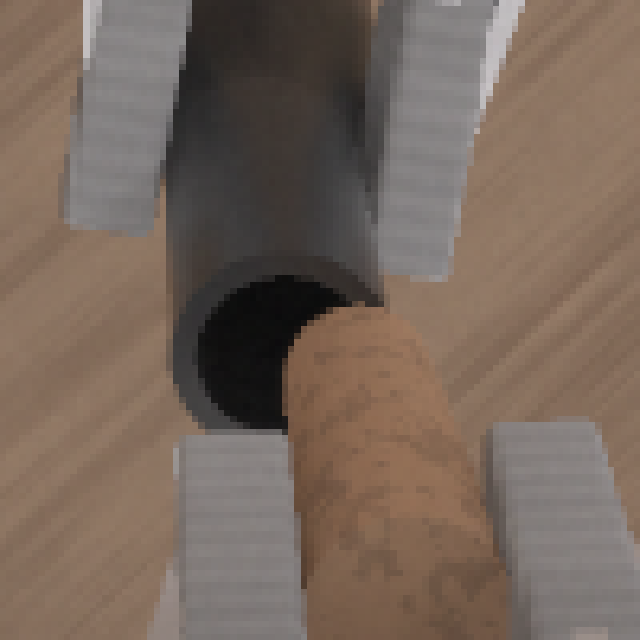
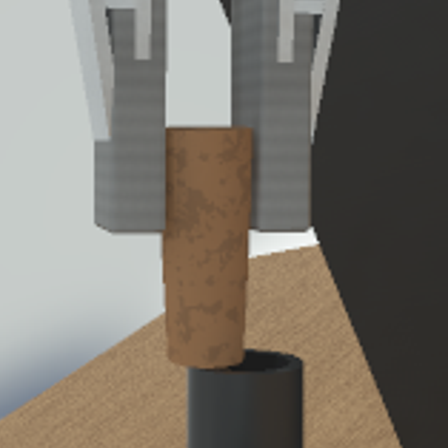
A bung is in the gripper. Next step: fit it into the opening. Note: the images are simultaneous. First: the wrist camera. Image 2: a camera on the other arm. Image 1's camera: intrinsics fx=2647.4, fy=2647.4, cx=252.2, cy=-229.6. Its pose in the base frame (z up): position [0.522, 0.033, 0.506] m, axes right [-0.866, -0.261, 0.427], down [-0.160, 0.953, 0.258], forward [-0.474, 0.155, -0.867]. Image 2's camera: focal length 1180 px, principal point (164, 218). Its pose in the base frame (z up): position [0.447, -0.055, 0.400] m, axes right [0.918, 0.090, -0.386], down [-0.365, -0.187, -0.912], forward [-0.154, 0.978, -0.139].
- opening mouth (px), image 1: (282, 355)
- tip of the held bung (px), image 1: (357, 372)
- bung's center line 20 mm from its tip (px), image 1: (387, 514)
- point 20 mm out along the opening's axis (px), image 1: (299, 505)
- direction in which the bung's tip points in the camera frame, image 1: [-0.05, -0.23, 0.97]
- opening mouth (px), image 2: (245, 361)
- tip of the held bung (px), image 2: (205, 358)
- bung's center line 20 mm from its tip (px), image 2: (205, 214)
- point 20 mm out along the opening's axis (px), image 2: (246, 216)
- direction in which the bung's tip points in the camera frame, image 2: [0.01, 0.99, 0.14]
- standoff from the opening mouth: 0.3 mm
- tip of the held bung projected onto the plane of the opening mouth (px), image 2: (205, 360)
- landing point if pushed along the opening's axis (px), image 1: (357, 370)
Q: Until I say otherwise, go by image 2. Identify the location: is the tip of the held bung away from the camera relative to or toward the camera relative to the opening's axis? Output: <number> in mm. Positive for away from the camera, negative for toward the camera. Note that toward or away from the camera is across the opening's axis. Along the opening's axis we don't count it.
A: +0.1
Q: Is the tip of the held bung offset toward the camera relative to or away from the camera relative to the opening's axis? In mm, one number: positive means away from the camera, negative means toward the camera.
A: +0.1
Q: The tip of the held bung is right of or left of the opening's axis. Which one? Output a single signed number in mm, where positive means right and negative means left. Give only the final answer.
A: -5.4
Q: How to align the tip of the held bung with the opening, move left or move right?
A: right
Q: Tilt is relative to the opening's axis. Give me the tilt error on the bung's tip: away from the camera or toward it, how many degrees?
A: Away from the camera, 2°
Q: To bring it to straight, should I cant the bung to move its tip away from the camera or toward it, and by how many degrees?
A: Tip toward the camera, 2°
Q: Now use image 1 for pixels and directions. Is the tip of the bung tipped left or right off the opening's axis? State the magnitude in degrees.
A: 1° left
